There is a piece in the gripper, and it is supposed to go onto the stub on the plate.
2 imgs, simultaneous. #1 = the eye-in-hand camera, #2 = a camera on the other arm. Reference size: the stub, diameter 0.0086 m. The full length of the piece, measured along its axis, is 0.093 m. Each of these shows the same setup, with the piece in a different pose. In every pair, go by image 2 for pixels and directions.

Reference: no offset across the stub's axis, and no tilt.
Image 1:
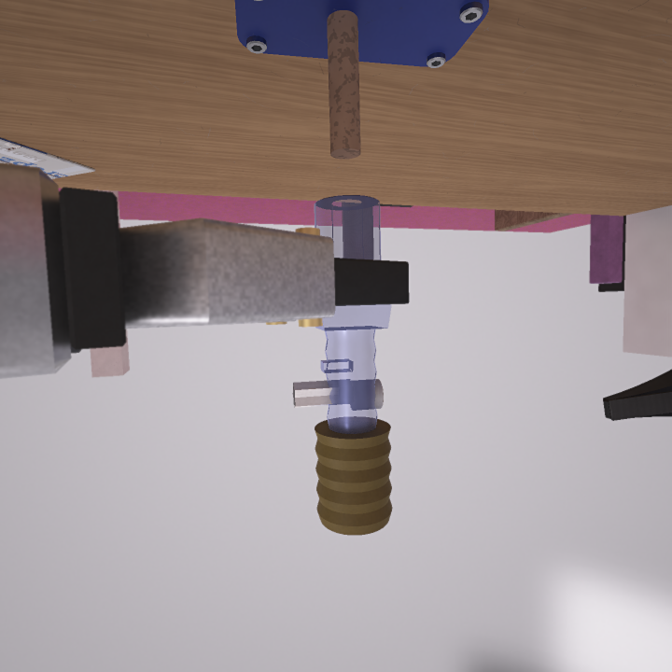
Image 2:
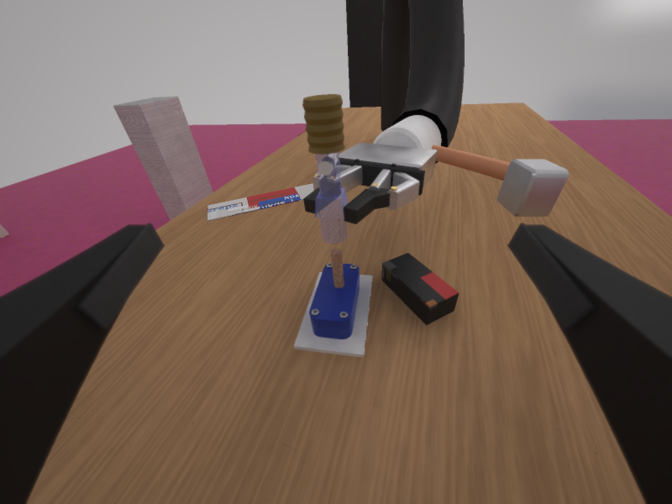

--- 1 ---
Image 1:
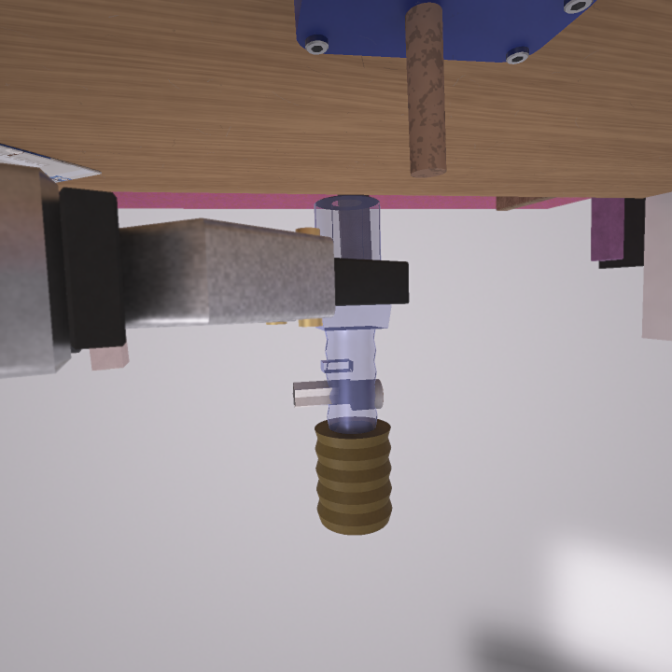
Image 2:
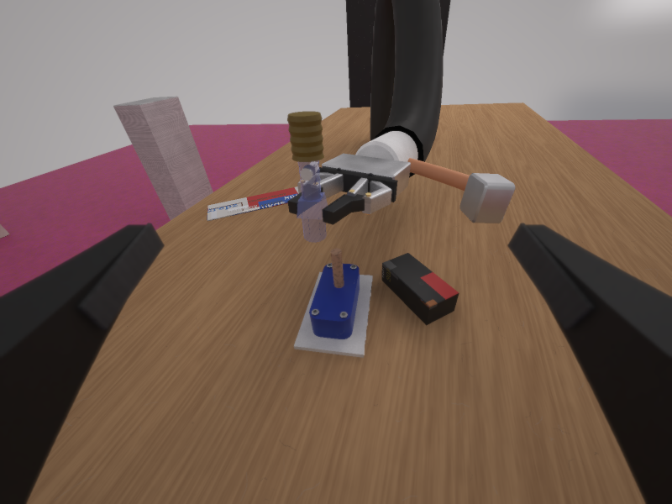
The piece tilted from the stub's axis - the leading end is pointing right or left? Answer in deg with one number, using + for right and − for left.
-2.5
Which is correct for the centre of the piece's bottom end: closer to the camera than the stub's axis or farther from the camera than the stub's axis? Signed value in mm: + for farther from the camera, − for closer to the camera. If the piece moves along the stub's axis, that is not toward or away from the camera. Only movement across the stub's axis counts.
21

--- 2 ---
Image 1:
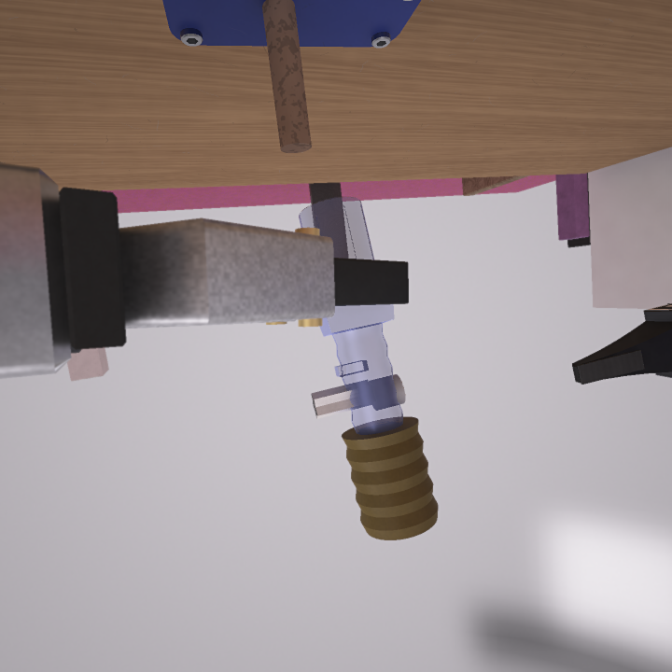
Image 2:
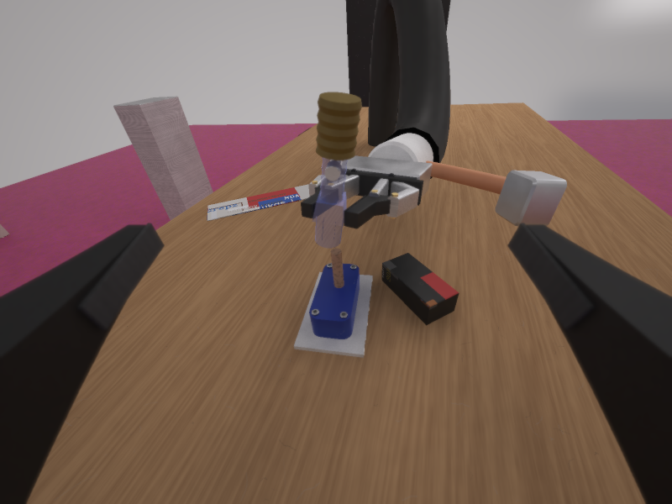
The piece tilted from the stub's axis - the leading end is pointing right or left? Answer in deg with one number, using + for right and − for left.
-8.7
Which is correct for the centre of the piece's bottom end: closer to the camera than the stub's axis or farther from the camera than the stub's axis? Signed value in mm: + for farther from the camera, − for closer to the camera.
-7
